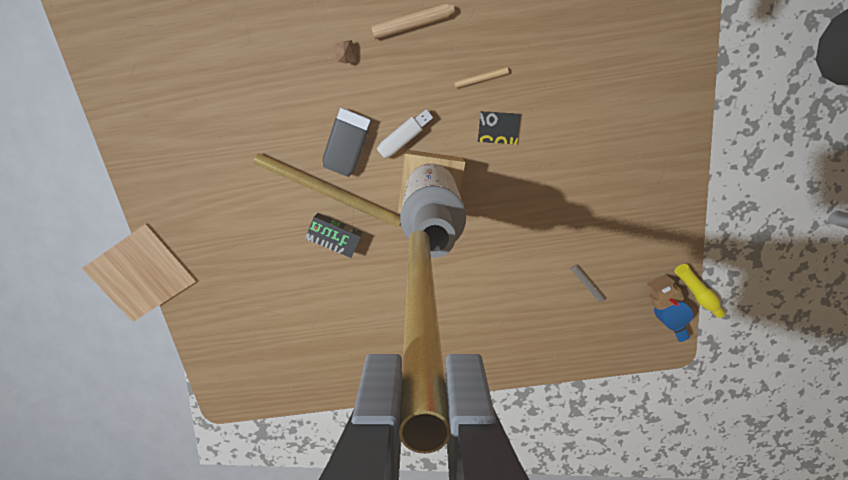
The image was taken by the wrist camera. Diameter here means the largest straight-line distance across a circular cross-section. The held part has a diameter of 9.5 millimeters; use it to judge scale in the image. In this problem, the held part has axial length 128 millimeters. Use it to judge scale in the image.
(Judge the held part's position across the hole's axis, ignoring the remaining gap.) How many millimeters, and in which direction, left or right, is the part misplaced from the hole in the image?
8 mm, left

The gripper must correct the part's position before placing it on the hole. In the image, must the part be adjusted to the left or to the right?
To the right

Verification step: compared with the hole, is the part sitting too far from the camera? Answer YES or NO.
NO

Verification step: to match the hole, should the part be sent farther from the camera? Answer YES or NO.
YES

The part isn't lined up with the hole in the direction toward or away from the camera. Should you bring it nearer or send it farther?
Farther

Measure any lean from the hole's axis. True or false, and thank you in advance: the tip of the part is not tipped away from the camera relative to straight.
False

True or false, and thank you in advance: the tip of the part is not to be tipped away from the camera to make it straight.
True
